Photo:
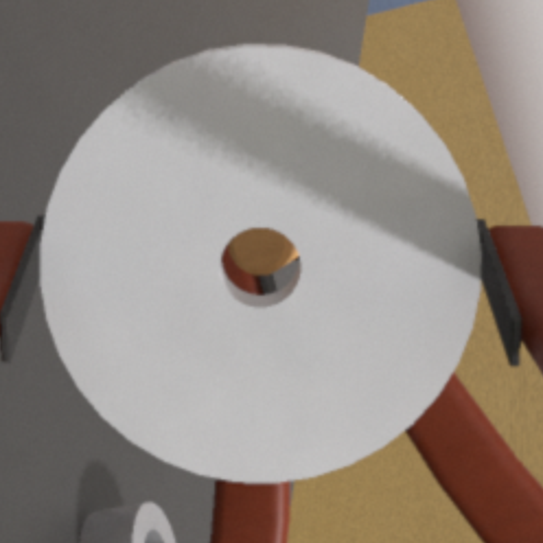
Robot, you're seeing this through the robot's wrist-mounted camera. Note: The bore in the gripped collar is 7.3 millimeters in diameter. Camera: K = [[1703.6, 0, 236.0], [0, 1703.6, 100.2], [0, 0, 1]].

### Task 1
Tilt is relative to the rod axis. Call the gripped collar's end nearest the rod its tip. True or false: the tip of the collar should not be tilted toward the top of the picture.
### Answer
True
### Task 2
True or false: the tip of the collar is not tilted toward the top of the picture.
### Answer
False
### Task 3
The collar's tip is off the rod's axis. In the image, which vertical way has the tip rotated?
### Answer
Up
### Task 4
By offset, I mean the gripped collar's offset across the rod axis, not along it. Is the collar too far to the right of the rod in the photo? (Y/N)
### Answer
Y
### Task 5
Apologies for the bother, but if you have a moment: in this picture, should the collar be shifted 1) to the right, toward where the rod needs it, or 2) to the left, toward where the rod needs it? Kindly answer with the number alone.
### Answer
2
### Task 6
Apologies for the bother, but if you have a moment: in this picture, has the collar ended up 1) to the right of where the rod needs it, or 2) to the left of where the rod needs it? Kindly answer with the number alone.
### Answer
1
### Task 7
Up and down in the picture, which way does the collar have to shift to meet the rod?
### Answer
Up
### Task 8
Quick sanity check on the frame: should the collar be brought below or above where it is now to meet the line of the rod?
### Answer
Above
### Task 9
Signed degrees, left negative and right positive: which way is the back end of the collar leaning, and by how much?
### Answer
+9°
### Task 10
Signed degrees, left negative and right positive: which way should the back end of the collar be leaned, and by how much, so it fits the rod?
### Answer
-9°
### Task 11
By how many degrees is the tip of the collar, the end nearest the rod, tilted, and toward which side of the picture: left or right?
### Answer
9° to the left
